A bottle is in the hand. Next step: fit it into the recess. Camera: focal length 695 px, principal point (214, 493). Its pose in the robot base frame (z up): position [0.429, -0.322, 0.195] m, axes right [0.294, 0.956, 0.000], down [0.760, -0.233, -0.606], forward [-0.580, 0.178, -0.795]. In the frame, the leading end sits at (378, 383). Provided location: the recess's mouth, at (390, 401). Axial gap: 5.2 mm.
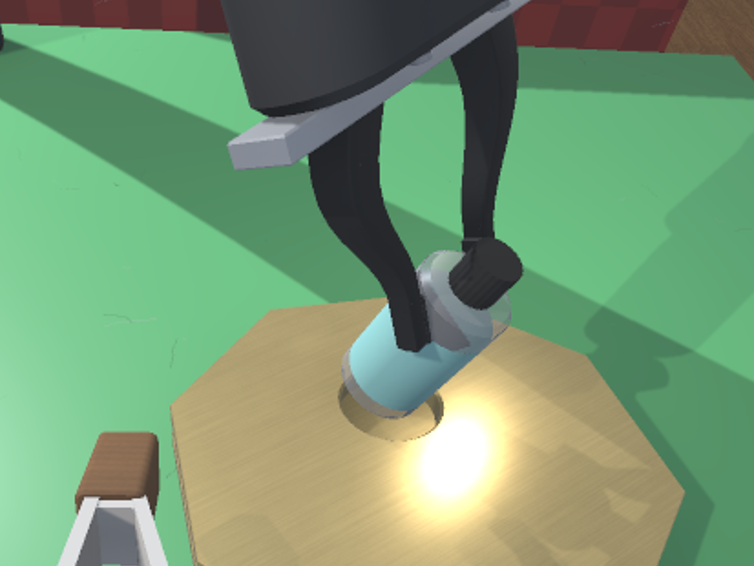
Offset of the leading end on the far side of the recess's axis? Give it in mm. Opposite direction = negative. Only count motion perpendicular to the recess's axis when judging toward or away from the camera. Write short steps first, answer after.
Leading end at (378, 383), recess at (390, 401)
Gap along the axis ≈ 5.2 mm
Pushed straight in, it lands at (375, 393)
Its miss has a component of 4.1 px farther from the camera
Scale that way ≈ 2.0 px/mm
Offset = 4.1 / 2.0 = 2.0 mm
Answer: 2.0
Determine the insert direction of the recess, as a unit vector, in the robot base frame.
[0.00, 0.00, -1.00]
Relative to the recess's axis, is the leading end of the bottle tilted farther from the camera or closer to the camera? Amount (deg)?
Farther, 5 degrees
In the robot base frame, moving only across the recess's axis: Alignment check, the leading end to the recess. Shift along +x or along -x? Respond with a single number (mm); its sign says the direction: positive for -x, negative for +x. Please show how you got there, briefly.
Move right ≈ 5.8 mm, along [0.58, 0.81, 0.00]
Move farther from the camera ≈ -2.1 mm, along [-0.81, 0.58, 0.00]
x: 5.8 × 0.58 + -2.1 × -0.81 = 5.1 mm
Answer: -5.1
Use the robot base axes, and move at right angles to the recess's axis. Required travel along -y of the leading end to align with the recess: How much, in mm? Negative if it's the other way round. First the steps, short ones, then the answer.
Move right ≈ 5.8 mm, along [0.58, 0.81, 0.00]
Move farther from the camera ≈ -2.1 mm, along [-0.81, 0.58, 0.00]
y: 5.8 × 0.81 + -2.1 × 0.58 = 3.5 mm
Answer: -3.5
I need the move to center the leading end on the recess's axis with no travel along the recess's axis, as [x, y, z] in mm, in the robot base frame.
[5.0, 3.5, 0.0]
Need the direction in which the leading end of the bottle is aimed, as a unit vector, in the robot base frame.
[-0.28, -0.26, -0.92]
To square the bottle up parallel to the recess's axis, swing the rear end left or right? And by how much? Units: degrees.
Left, 22 degrees
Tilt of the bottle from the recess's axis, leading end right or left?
Left
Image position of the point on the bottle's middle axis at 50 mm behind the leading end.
(471, 287)
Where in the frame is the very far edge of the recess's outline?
(399, 369)
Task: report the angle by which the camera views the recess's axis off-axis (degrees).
47 degrees
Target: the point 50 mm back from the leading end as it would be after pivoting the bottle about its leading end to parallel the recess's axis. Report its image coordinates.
(410, 255)
